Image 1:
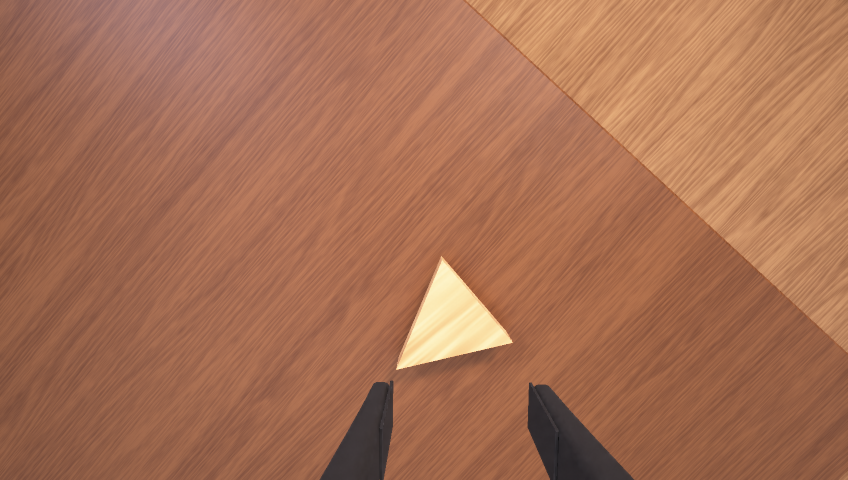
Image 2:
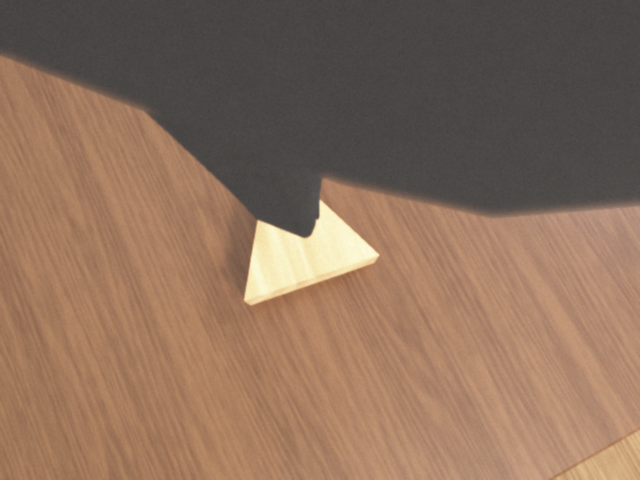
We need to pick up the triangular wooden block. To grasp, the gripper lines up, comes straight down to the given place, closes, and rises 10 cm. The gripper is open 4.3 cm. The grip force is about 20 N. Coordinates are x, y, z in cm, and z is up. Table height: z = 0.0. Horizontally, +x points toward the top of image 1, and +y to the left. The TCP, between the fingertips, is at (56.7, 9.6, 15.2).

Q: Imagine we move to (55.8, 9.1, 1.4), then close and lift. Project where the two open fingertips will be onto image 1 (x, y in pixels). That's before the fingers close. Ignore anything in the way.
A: (419, 315) and (485, 316)

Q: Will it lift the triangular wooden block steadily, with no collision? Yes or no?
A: No

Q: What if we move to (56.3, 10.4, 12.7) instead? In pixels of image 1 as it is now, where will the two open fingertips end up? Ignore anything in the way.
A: (377, 380) and (490, 382)

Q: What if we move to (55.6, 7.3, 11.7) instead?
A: (456, 387) and (563, 389)
